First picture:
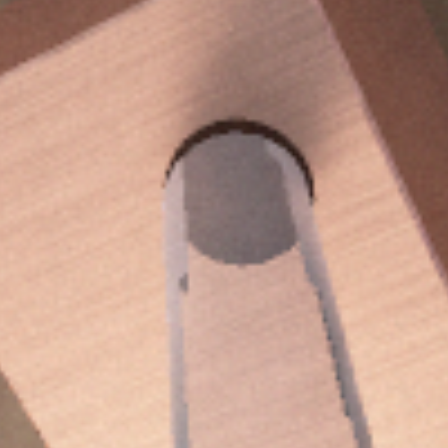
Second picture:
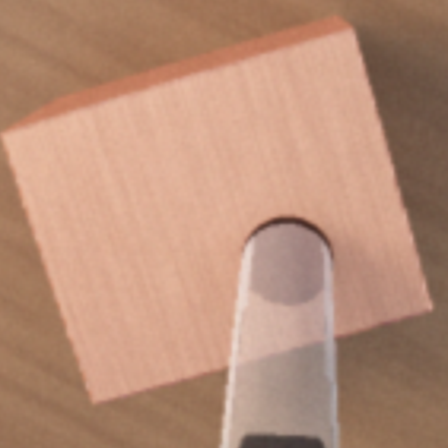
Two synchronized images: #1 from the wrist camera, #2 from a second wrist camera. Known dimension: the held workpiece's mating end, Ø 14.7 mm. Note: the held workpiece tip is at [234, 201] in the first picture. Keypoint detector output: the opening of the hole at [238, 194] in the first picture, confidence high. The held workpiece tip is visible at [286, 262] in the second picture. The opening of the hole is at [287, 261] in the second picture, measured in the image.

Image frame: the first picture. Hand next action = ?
Tilt the held workpiece's back end 11 degrees left and 5 degrees away from the camera, pivoting on its tip. Then push it straight in.
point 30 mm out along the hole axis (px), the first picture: [186, 320]
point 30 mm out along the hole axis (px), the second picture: [288, 310]
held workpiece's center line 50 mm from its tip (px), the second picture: [280, 427]
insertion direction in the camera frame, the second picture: [-0.05, -0.21, 0.98]
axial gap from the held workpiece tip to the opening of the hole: 1 mm
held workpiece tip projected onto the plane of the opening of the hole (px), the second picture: [286, 260]
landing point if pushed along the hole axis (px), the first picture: [237, 196]
